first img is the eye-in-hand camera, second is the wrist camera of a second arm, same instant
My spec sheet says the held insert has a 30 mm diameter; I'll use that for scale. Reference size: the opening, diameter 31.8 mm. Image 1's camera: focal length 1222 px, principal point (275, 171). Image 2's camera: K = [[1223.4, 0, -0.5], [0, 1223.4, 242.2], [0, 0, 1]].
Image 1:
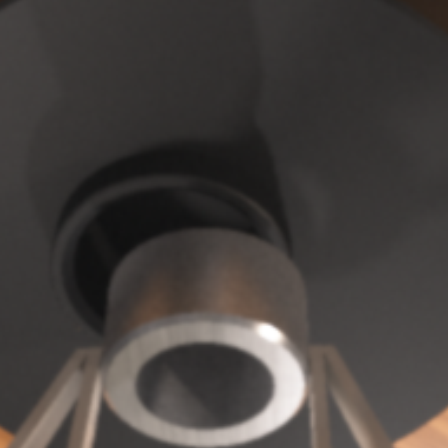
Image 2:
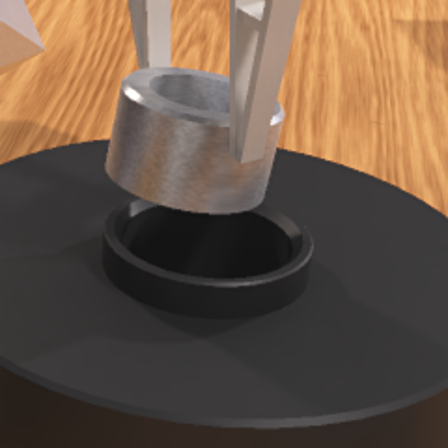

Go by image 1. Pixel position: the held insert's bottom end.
(207, 298)
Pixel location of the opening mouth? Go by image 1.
(171, 276)
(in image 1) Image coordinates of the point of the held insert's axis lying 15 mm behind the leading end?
(205, 375)
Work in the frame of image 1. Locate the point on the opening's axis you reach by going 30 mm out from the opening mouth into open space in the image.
(159, 411)
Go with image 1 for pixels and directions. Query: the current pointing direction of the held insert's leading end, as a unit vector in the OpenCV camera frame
[-0.02, -0.66, 0.75]
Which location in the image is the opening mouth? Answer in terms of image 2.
(207, 231)
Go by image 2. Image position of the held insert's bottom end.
(184, 179)
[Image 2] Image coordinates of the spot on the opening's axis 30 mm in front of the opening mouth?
(223, 81)
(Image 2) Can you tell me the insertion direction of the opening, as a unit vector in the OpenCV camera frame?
[-0.01, 0.88, 0.48]
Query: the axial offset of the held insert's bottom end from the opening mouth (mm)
8.5 mm
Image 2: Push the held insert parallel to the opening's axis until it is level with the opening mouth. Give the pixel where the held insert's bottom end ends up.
(180, 219)
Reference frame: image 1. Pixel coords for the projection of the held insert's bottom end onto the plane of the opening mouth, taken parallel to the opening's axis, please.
(209, 264)
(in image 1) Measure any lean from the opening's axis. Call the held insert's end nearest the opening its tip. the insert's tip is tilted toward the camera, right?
yes
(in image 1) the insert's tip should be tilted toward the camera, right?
no
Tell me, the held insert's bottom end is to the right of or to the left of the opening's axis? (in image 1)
right
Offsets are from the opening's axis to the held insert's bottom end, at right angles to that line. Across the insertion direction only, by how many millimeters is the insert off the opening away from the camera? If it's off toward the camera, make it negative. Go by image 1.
-3.0 mm
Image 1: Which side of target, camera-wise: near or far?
Near.
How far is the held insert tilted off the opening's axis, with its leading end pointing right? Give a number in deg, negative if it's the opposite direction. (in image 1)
-0.9
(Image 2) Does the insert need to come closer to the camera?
Yes.
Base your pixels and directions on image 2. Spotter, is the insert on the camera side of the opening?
No
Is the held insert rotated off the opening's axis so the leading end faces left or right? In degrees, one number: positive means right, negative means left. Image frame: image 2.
-6.5
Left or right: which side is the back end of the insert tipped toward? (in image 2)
Right
